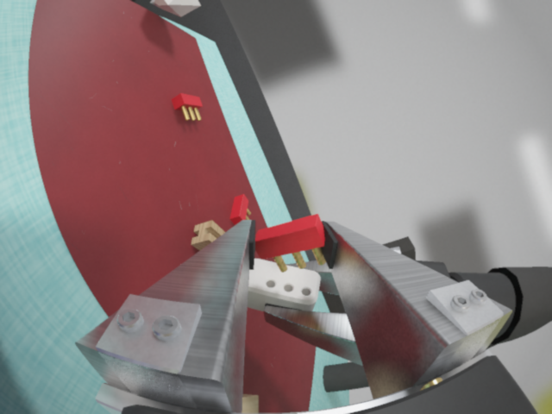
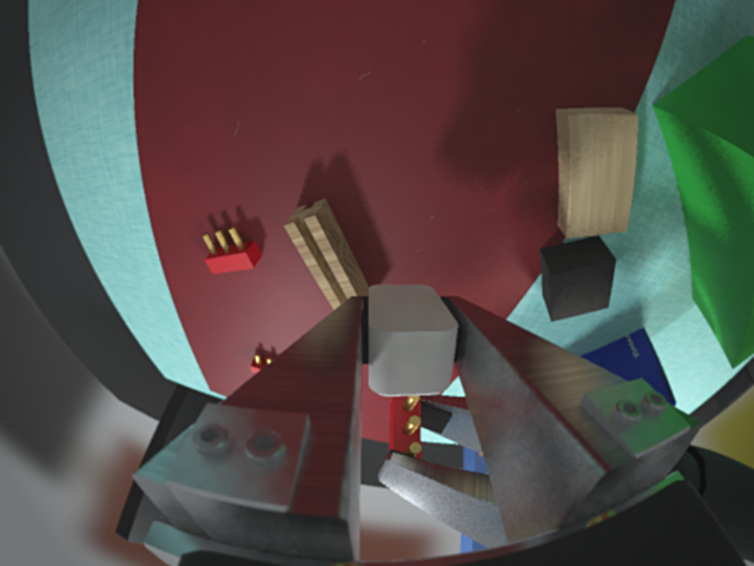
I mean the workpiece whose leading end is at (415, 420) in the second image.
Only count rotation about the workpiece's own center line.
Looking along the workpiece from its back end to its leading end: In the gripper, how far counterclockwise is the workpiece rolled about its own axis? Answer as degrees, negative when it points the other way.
-19
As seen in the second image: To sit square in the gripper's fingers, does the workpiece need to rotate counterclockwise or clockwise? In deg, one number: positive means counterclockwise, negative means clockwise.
-19
